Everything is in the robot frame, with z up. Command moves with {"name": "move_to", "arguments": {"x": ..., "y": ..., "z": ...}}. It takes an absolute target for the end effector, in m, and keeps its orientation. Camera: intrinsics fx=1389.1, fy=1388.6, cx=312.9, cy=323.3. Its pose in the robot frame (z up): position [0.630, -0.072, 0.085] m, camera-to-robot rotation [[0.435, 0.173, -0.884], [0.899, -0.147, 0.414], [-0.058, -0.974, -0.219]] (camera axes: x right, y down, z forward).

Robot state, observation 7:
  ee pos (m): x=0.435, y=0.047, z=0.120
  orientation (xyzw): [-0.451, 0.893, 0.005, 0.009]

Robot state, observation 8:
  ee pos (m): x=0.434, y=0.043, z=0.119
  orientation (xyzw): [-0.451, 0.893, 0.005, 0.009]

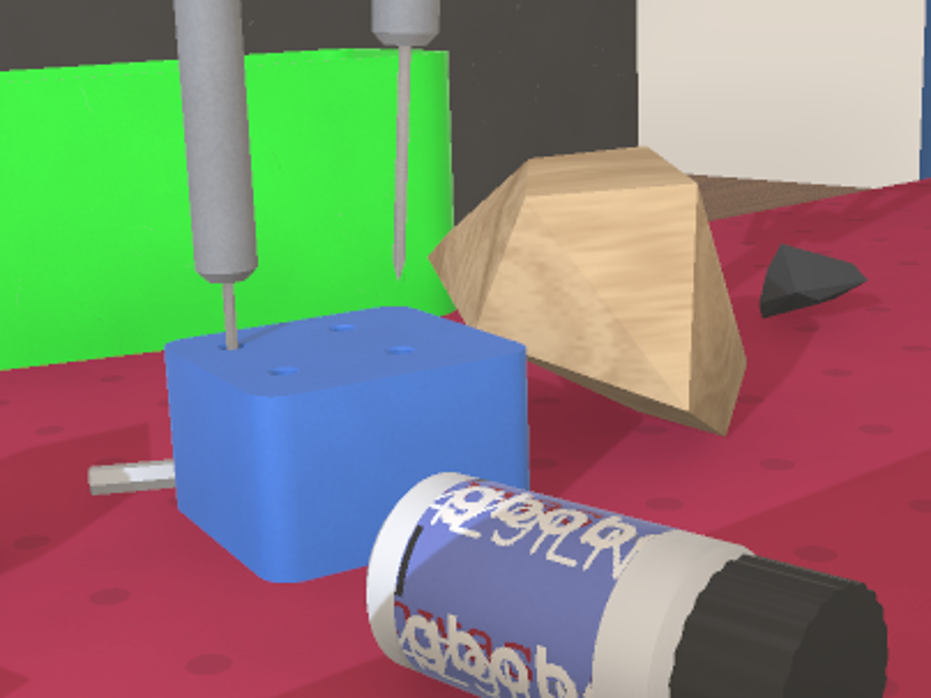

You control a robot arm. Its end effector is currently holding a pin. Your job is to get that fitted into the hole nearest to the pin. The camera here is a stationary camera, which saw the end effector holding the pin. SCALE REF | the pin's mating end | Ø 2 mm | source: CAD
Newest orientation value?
[-0.451, 0.893, 0.005, 0.009]

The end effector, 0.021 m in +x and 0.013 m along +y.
{"name": "move_to", "arguments": {"x": 0.455, "y": 0.056, "z": 0.119}}

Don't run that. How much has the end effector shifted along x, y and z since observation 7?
x=-0.001, y=-0.004, z=-0.001
